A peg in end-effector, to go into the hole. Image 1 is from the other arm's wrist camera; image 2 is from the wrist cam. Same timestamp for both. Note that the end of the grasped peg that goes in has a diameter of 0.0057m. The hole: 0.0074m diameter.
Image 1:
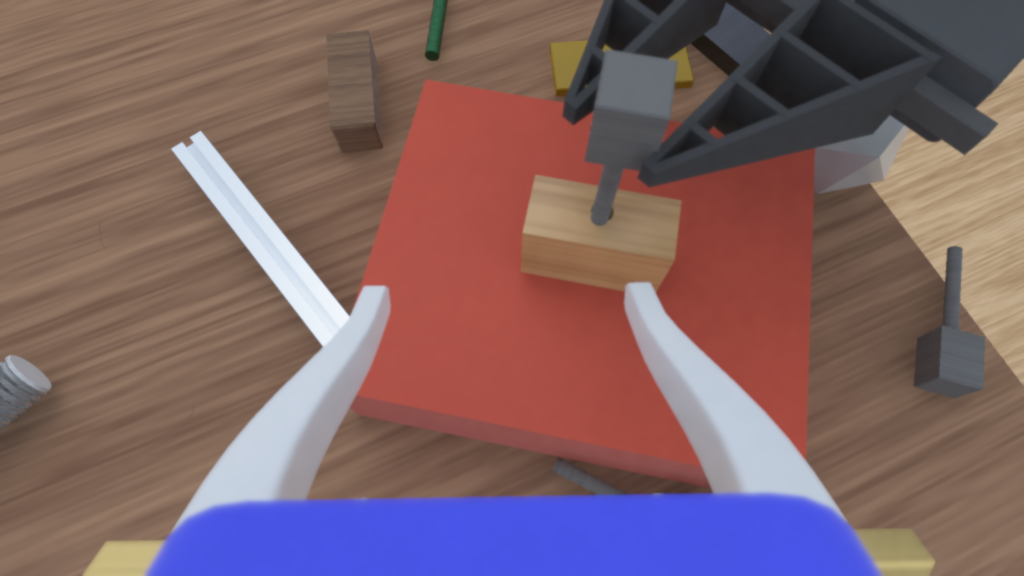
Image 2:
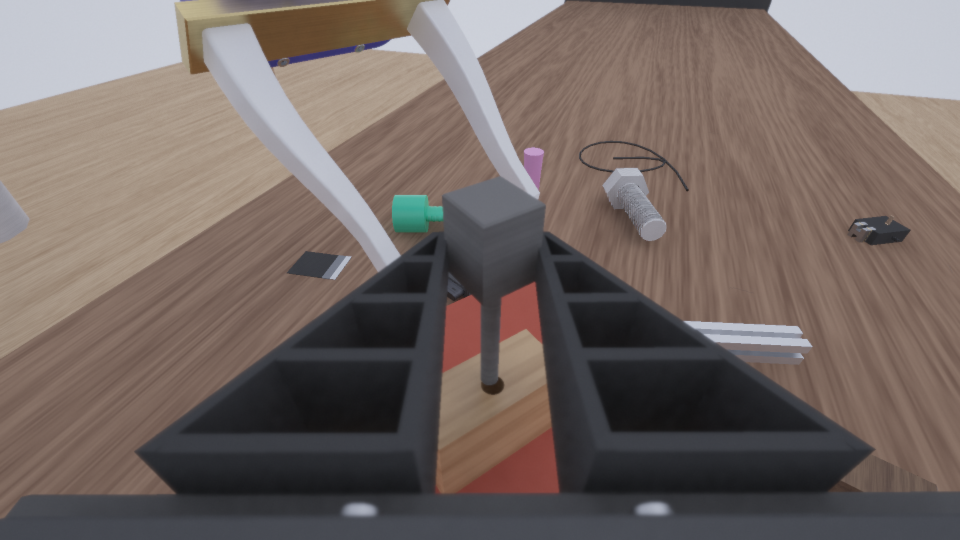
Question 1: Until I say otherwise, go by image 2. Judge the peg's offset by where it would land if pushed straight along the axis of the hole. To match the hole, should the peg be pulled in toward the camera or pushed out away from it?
Pulled in
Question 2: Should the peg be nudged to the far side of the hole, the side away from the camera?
No
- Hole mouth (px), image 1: x=602, y=211
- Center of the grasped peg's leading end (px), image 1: x=599, y=218
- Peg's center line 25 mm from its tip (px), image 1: x=611, y=176
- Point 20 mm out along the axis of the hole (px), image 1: x=612, y=178
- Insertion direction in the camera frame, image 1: [0.00, 0.37, 0.93]
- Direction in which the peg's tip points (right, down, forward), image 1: [0.00, 0.37, 0.93]
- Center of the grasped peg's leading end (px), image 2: x=489, y=377
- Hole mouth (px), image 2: x=492, y=384
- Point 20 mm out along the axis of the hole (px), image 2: x=493, y=341
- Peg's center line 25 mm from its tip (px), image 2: x=490, y=322
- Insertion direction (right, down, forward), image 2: [0.00, 0.78, 0.63]
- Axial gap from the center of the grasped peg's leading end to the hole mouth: 0.2 mm
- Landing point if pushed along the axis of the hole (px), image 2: x=489, y=377
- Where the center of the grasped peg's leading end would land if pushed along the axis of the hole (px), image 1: x=599, y=218
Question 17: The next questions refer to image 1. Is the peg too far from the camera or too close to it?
Too close to the camera, by 2.8 mm.
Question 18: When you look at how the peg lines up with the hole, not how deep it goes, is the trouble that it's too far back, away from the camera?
No
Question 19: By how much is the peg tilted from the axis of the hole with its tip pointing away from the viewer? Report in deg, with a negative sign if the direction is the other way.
0.0
